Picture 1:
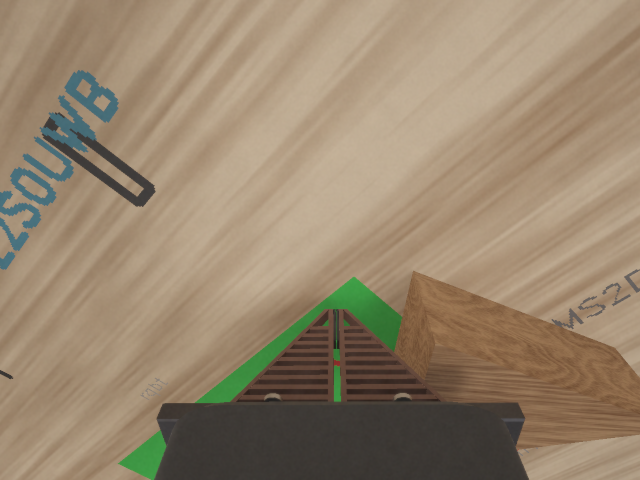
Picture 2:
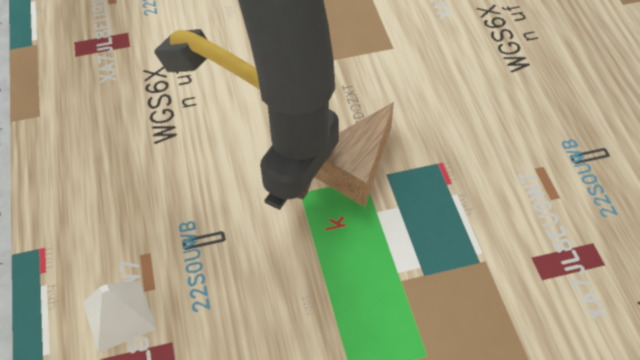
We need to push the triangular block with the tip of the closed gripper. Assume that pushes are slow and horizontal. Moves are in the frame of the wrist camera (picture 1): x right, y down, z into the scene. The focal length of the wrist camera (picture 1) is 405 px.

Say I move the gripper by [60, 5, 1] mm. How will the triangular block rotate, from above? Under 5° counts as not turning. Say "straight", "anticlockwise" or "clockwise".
clockwise

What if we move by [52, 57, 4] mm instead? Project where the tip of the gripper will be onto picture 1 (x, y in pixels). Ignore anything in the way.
[463, 452]
